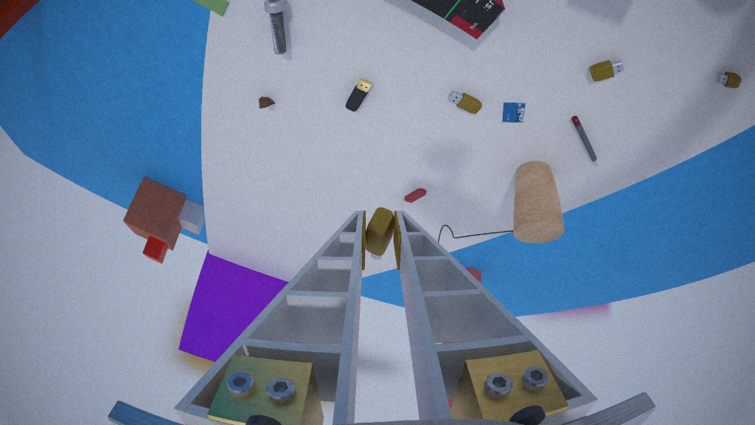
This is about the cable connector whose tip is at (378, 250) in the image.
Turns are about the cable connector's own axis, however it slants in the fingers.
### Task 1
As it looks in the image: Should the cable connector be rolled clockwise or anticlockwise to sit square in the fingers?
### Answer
anticlockwise
